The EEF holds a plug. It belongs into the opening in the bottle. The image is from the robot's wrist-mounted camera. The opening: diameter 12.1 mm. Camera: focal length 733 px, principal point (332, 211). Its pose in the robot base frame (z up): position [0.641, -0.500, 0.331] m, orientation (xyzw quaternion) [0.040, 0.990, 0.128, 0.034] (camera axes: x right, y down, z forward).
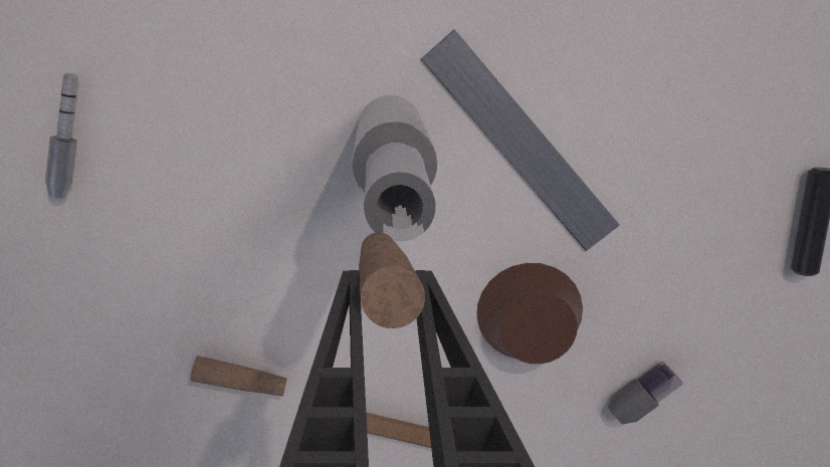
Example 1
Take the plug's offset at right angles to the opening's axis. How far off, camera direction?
8.8 mm too far from the camera.
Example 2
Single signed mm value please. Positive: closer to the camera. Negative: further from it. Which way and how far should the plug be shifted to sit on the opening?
8.8
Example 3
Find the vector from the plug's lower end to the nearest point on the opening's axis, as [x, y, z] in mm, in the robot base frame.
[-6.2, -8.7, 0.0]
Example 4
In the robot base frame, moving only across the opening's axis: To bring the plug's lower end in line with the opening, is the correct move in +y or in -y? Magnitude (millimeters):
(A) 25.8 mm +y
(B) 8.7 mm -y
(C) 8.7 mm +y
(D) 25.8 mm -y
B
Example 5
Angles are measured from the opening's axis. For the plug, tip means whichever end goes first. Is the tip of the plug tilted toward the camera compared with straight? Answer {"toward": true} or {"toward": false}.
{"toward": false}
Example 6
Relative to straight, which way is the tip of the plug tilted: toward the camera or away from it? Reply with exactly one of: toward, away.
away
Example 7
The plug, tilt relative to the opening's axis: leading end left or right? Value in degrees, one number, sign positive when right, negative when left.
-4
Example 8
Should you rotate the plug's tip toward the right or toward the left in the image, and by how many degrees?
Toward the right, 4°
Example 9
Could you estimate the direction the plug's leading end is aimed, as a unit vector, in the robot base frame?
[0.07, 0.10, -0.99]
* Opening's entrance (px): (399, 207)
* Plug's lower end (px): (378, 249)
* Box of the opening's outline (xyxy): [376, 184, 422, 229]
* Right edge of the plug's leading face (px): (395, 248)
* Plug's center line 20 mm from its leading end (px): (383, 267)
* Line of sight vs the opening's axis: 15 degrees
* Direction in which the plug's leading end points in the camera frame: [0.00, -0.15, 0.99]
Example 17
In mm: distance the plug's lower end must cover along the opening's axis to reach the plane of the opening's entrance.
Can't tell exactly from nearly end-on: roughly 0 to 21 mm. A side view would settle it.
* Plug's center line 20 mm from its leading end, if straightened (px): (378, 276)
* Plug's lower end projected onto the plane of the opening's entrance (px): (378, 240)
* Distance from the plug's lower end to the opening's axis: 10.7 mm
